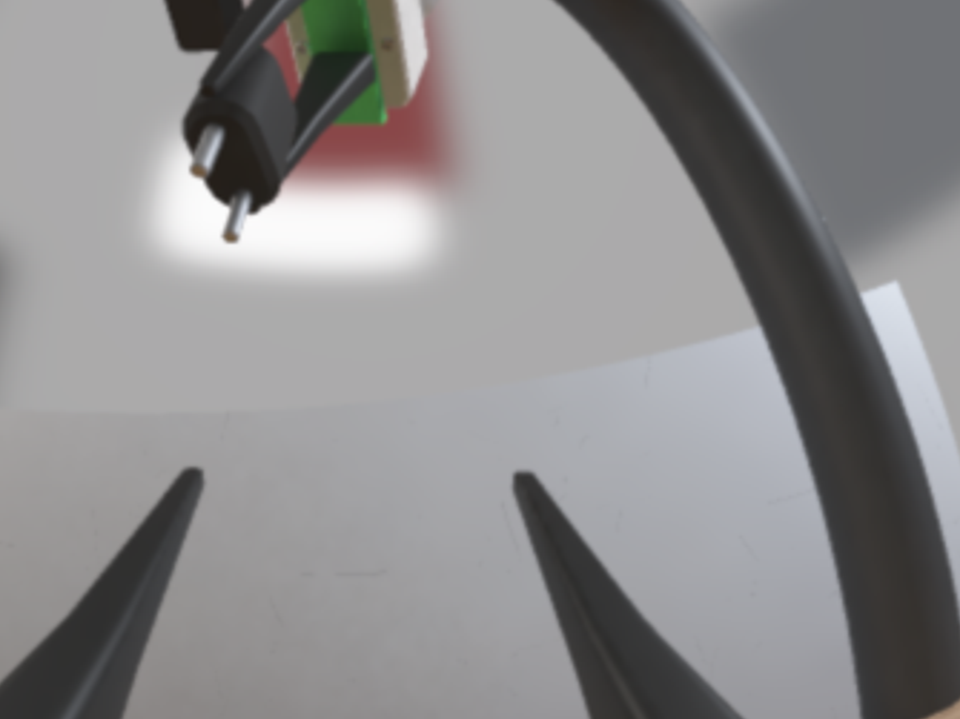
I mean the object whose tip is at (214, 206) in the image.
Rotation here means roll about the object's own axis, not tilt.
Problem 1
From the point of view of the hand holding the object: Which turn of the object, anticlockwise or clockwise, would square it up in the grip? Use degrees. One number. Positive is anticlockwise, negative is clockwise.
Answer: 5
